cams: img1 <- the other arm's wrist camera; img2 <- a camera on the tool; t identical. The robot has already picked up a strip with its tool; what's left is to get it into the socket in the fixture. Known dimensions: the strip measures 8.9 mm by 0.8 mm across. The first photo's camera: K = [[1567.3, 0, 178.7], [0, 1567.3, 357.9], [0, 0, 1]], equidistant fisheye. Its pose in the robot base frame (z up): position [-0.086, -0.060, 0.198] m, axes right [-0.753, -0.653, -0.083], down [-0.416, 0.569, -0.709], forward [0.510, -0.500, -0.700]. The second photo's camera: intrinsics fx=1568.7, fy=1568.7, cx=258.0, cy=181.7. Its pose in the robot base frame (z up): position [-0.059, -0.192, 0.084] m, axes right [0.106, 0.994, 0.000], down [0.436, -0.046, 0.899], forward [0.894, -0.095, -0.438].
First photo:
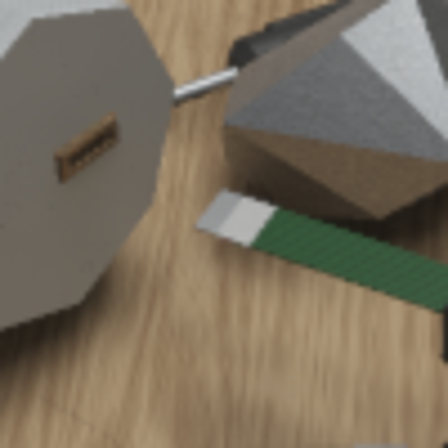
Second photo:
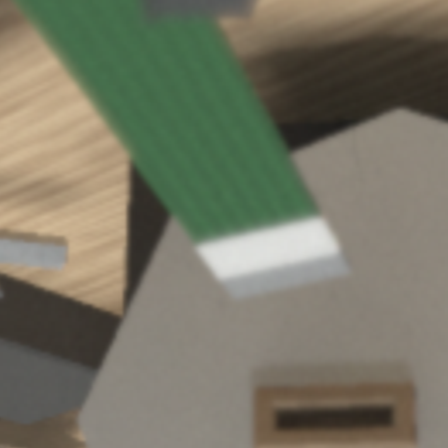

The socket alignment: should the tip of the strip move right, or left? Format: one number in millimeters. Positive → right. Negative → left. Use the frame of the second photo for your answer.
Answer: +1
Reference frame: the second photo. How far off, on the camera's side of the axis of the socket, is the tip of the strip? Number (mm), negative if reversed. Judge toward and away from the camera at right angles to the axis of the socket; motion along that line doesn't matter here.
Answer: -3
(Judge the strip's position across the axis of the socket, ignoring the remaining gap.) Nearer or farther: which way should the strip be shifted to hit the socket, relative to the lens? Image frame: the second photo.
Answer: Nearer
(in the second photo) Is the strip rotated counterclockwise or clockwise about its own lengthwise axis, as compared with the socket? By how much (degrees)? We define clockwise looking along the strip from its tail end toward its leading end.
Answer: 7.3° counterclockwise
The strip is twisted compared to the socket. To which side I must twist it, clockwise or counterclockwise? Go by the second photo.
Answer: Clockwise
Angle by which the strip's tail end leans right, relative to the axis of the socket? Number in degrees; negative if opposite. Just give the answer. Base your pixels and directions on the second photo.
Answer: -8.4
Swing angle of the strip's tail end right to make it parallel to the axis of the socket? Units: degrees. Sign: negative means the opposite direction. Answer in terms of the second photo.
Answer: +8.4
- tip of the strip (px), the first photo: [208, 209]
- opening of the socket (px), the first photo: [91, 148]
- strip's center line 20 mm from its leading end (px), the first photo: [319, 246]
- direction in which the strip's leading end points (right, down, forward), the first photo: [-0.84, -0.33, 0.43]
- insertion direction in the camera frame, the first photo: [-0.75, -0.42, 0.51]
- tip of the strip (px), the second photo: [291, 281]
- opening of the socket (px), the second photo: [333, 415]
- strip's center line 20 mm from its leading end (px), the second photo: [216, 163]
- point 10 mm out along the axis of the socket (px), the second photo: [326, 378]
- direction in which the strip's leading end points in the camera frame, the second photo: [0.25, 0.42, 0.87]
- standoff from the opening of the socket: 24 mm
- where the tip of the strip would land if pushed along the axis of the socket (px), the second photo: [315, 385]
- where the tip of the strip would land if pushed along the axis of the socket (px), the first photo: [99, 157]
